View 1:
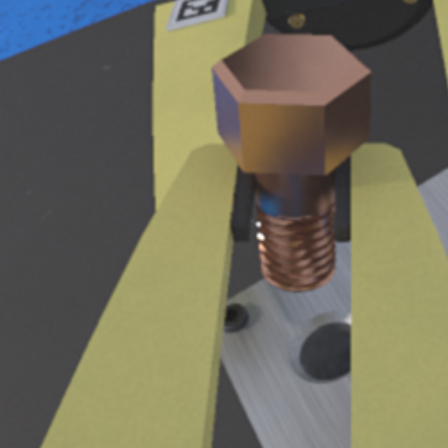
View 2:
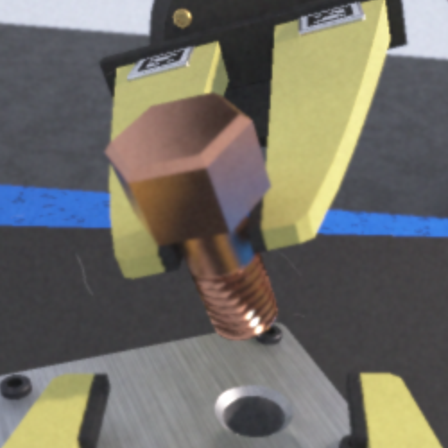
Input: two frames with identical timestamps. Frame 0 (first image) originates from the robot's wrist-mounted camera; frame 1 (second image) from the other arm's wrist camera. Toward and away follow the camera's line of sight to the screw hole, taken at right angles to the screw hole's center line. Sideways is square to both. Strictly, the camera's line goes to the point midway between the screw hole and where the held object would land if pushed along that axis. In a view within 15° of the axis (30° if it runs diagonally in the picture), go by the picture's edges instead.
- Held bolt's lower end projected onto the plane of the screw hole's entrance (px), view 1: (342, 341)
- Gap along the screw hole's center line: 22 mm
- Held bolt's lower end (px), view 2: (246, 317)
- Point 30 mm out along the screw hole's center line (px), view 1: (264, 242)
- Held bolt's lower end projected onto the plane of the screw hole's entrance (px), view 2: (241, 411)
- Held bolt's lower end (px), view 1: (299, 269)
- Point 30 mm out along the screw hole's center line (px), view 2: (263, 275)
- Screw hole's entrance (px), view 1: (329, 346)
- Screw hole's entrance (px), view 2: (254, 410)
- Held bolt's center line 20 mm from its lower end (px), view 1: (294, 164)
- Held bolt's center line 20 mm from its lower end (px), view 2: (211, 226)
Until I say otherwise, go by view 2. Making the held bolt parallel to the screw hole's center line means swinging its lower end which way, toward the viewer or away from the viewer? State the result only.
Toward
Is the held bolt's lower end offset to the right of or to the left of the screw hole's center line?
Left
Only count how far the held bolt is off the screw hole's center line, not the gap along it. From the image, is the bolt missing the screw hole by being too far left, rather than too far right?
Yes
